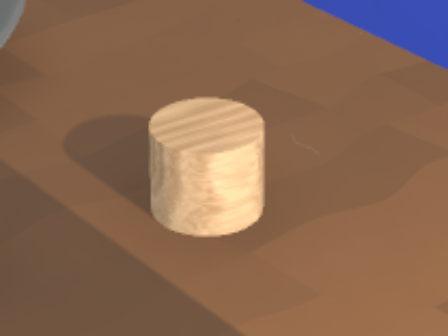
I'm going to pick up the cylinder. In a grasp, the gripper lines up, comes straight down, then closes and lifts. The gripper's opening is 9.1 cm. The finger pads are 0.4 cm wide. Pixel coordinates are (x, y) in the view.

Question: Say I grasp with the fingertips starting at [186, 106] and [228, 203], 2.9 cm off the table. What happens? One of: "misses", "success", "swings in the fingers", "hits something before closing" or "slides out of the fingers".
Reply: success
